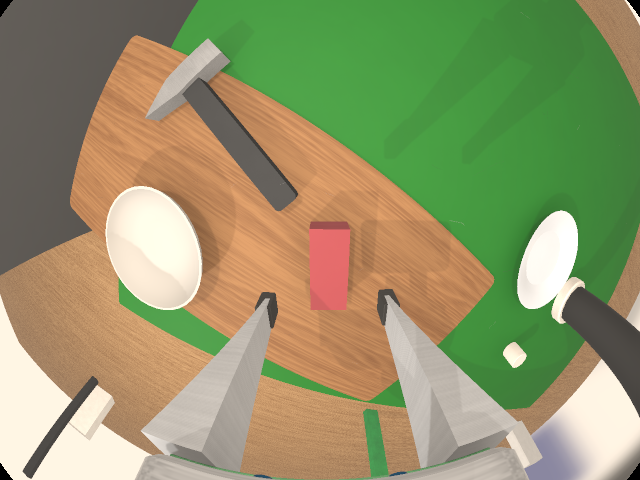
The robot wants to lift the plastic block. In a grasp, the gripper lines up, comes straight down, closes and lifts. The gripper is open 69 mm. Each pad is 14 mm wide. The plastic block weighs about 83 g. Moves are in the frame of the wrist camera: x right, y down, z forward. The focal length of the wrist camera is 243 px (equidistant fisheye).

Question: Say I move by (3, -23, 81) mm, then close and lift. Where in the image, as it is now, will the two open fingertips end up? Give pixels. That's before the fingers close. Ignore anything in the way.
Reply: (293, 260) and (361, 258)

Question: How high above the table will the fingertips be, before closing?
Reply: 12 mm

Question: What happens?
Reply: It's held firmly, and lifts cleanly.

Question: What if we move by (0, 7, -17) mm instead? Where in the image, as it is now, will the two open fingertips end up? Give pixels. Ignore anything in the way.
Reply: (273, 319) and (383, 317)

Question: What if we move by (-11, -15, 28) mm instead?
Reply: (269, 275) and (355, 273)

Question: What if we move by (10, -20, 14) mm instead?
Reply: (293, 271) and (387, 268)

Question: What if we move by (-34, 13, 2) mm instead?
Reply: (232, 317) and (327, 318)
